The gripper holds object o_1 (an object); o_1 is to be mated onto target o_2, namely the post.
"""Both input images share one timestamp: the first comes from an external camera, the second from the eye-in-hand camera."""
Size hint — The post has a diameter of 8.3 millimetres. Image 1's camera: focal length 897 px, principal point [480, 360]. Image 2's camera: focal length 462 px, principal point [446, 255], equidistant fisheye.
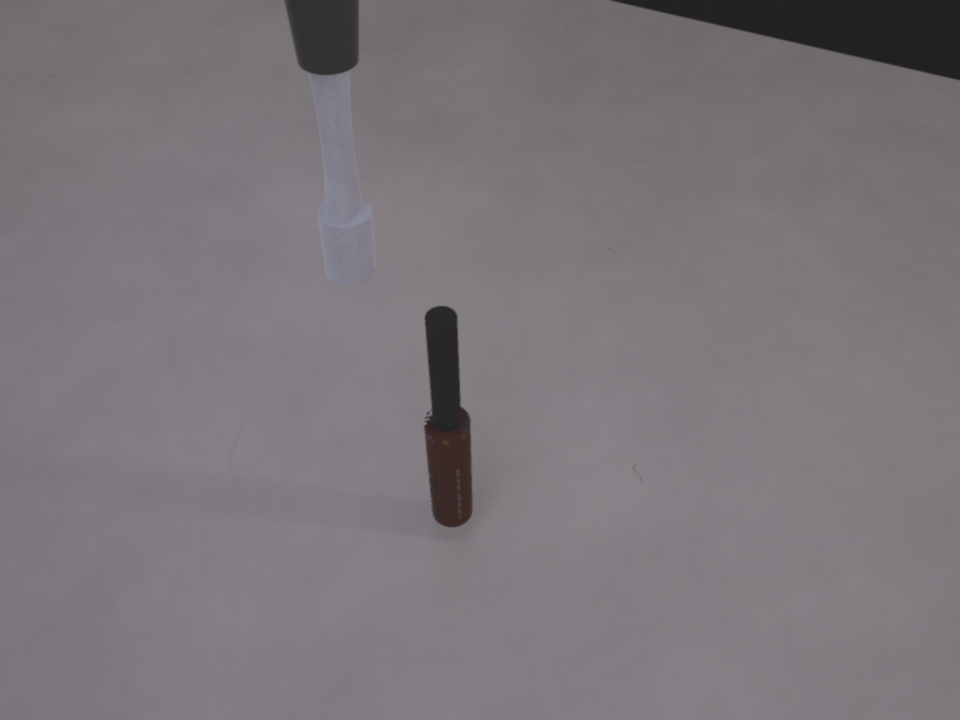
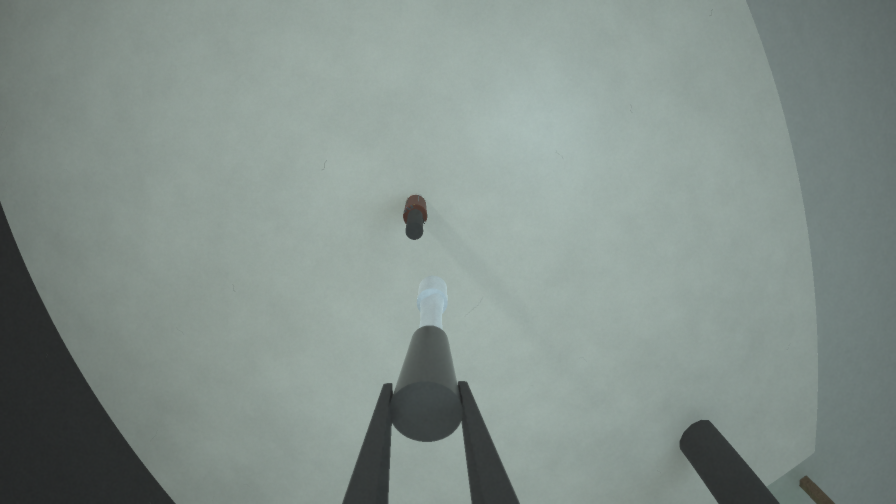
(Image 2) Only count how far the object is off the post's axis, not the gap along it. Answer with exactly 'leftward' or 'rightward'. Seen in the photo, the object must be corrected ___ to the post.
leftward
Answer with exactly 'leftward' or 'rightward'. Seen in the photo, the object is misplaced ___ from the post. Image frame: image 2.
rightward
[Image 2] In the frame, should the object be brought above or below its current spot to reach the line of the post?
Above
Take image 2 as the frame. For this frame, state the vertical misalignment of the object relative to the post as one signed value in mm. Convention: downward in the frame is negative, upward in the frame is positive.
-27 mm
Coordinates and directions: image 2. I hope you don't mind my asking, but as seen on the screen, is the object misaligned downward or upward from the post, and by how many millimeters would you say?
Downward, 27 mm
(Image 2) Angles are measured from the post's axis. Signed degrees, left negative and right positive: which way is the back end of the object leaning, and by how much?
-3°
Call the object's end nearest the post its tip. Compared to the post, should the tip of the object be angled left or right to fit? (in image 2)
Left.
